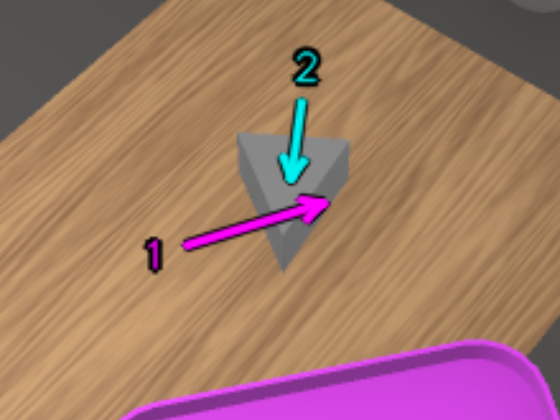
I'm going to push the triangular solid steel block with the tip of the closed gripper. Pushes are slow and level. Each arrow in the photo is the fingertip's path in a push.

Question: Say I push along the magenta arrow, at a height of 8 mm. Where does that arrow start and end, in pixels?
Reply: From (186, 245) to (323, 203)

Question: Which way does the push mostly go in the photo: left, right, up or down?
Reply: right

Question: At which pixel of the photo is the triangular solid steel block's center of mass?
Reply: (289, 187)

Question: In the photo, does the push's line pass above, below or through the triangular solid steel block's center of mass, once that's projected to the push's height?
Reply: Below it

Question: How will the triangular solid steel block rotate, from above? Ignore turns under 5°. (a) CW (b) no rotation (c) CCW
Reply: c
